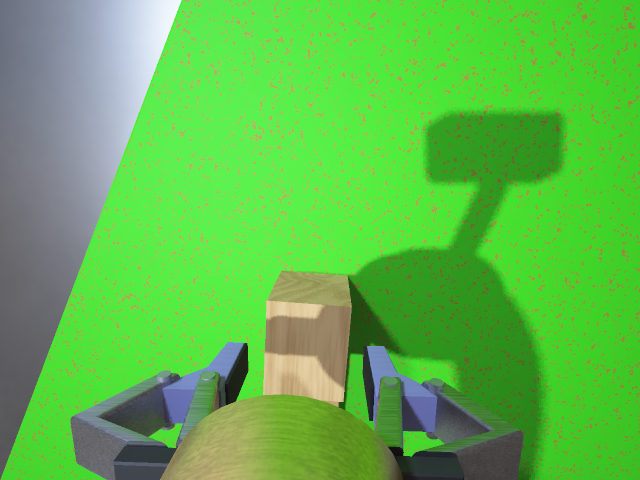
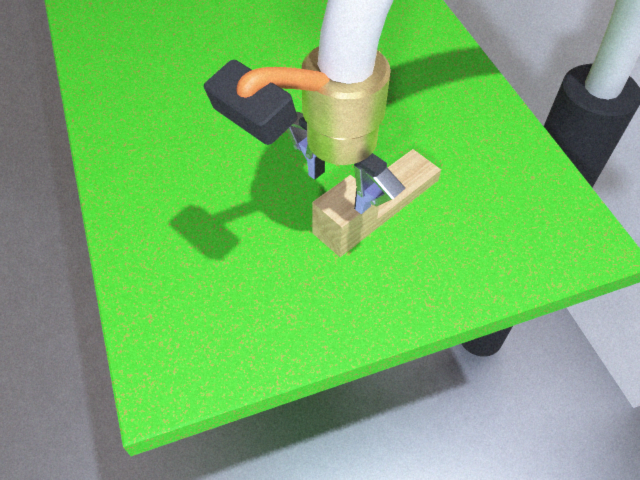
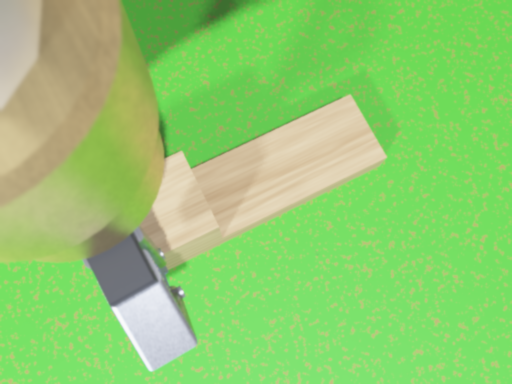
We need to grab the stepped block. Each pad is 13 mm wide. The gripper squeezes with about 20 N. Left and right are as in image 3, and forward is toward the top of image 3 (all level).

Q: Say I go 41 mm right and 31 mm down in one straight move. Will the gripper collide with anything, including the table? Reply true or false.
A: true
